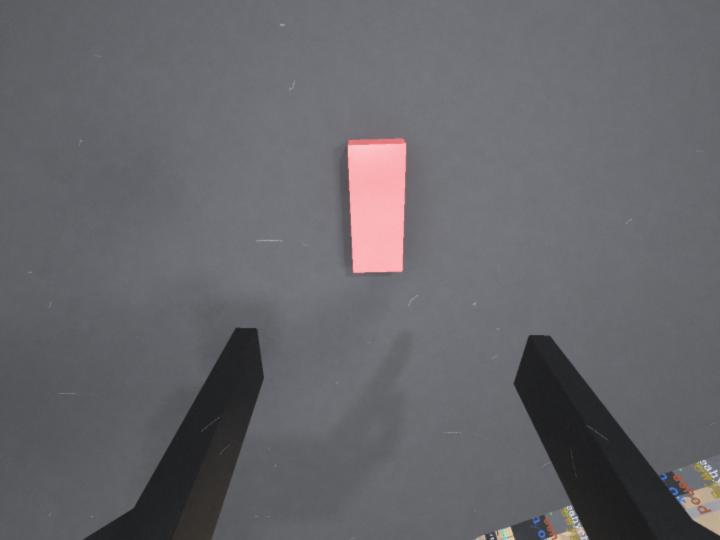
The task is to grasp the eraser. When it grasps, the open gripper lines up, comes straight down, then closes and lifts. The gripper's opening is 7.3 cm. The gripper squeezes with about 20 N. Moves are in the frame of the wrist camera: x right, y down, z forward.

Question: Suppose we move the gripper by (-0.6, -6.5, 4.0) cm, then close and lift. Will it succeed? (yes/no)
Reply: yes
